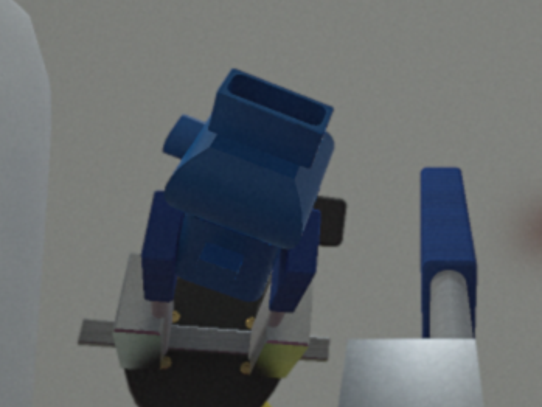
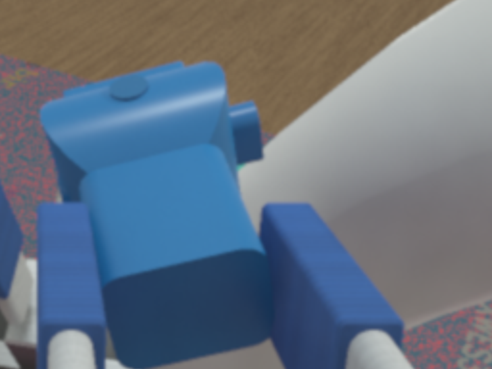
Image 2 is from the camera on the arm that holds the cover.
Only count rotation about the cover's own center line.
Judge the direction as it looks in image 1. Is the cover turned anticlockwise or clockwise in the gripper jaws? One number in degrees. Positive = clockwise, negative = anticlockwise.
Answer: 14
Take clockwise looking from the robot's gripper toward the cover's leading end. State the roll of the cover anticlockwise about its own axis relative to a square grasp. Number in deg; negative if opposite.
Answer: 14
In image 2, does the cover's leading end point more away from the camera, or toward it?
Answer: Away
